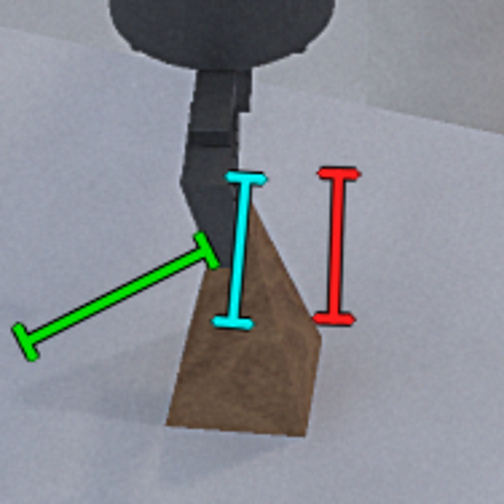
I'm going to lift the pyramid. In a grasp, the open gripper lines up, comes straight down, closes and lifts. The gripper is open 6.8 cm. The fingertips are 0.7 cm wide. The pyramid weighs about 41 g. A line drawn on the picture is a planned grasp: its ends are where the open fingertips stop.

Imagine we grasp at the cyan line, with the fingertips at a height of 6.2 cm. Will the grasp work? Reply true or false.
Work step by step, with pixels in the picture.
Open fingertips: [232, 322] and [245, 177]
Way in: clear.
The fingers overlap it by 2.1 cm from their tips.
Width at the pads: 1.6 cm
Once gripped, the pads press on it about 15° from head-on.
Weight: about 41 g
Center of mass: [242, 332], 0.1 cm horizontally from the middle of where it's gripped
The pads can hold that.
Answer: true
